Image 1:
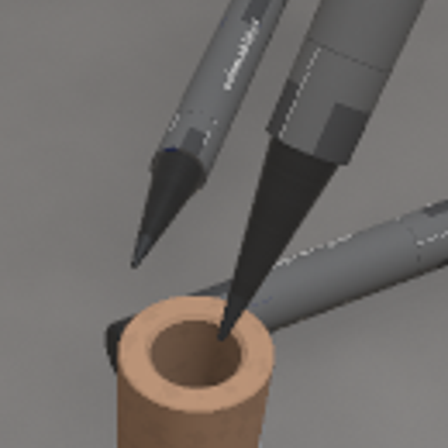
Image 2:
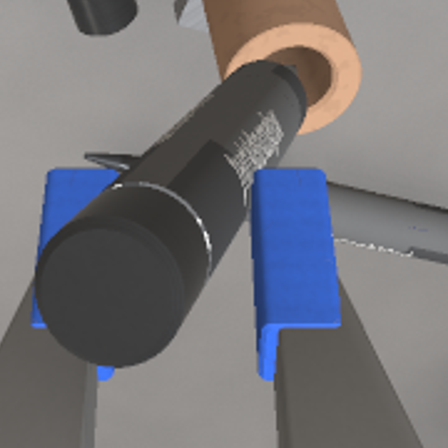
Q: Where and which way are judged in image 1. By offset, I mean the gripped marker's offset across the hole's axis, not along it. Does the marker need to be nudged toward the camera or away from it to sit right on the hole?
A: Toward it
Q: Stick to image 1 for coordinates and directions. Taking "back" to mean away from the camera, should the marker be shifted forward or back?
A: forward
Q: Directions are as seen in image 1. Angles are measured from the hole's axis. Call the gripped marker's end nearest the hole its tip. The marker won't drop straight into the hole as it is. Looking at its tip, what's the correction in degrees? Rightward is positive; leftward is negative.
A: +17°
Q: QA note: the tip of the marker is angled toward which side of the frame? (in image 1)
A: Left
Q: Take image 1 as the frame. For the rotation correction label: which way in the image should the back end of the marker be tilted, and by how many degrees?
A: Left, 17°
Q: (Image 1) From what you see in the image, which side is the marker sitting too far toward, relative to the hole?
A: The right
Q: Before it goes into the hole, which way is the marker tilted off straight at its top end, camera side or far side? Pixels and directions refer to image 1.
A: Far side
